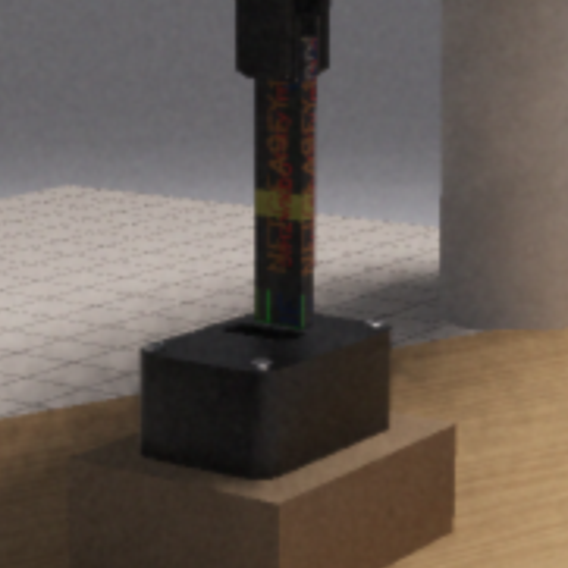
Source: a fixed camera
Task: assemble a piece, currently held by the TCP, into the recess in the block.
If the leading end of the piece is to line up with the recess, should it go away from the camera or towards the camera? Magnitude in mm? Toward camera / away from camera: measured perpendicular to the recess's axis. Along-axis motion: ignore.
Unclear from this view: somewhere between 3.0 mm towards and 14.0 mm away. I'd look again from closer, or from another side.
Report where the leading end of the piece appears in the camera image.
(283, 323)
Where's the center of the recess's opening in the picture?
(264, 331)
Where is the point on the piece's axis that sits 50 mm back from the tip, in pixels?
(284, 153)
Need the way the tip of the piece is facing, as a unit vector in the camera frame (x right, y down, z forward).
[0.00, 0.97, 0.22]
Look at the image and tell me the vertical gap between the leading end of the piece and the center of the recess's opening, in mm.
3.3 mm
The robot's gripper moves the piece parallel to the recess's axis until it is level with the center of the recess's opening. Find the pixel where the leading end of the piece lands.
(283, 335)
